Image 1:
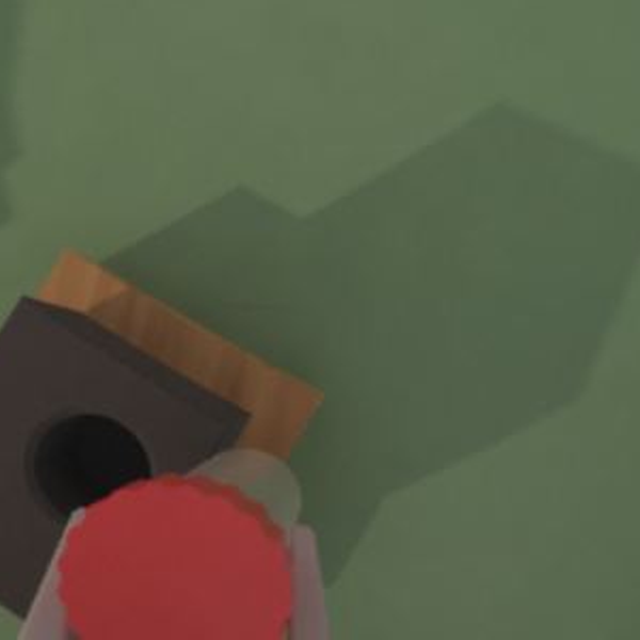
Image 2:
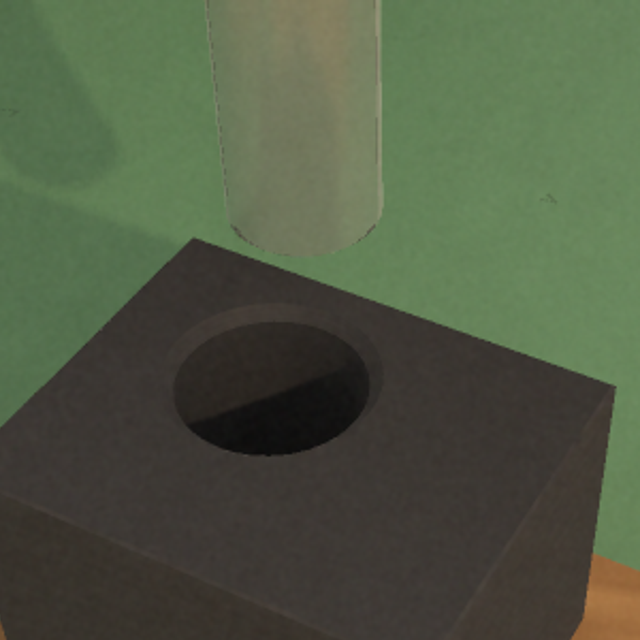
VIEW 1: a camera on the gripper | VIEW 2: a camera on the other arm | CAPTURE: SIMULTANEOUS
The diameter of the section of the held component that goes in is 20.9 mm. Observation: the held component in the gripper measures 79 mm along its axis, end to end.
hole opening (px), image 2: [270, 375]
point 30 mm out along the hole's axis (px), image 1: [41, 486]
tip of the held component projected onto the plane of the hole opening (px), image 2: [305, 220]
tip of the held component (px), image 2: [304, 213]
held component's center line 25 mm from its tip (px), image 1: [230, 518]

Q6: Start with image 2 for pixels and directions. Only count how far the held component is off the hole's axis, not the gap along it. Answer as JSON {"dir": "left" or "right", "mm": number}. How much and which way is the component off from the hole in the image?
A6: {"dir": "right", "mm": 6}
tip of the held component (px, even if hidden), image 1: [246, 498]
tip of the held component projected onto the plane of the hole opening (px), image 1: [246, 497]
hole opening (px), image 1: [89, 470]

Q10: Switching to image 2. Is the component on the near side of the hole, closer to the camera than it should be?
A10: No

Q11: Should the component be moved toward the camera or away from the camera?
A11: toward the camera
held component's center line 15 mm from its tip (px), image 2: [299, 115]

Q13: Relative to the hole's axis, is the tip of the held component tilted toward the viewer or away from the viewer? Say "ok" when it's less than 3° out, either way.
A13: ok
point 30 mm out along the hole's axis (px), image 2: [253, 166]
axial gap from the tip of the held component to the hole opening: 1 mm

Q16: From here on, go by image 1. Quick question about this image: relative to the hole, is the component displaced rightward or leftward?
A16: It's displaced rightward.

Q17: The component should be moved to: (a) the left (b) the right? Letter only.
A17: a
